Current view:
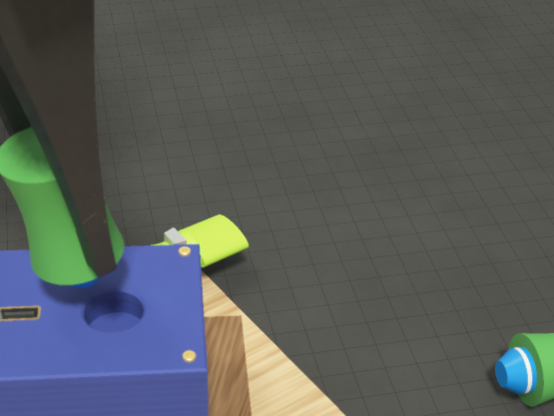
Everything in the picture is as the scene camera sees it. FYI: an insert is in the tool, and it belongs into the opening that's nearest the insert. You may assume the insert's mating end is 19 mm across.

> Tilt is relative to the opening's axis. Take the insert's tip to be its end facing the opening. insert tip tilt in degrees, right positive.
7
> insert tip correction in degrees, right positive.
-7
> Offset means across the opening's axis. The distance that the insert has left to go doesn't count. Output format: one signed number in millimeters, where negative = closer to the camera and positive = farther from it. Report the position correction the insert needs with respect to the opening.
-7.2
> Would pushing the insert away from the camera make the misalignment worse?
Yes
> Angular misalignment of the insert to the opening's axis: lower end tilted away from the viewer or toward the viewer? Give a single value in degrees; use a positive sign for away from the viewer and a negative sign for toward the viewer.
0
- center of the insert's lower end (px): x=84, y=276
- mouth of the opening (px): x=113, y=309
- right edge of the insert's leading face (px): x=101, y=272
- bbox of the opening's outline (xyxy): [83, 289, 143, 330]
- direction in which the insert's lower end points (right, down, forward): [0.09, 0.71, 0.69]
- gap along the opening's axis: 9.6 mm
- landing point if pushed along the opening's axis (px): x=87, y=297
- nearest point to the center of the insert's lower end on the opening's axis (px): x=111, y=288
